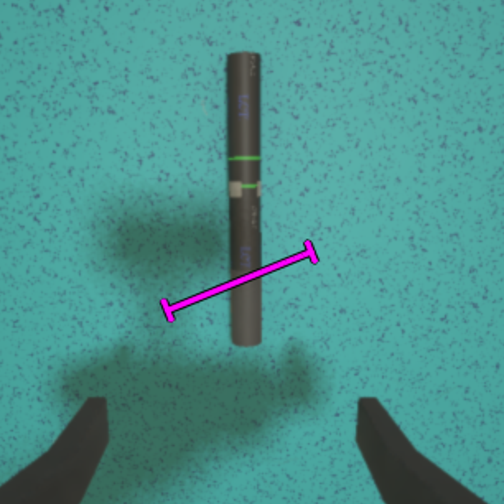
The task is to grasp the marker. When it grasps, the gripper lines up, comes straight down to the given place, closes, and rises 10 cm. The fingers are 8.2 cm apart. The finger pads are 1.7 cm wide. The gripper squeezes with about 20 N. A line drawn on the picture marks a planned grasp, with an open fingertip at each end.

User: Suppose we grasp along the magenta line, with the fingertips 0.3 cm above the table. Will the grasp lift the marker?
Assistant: Yes.
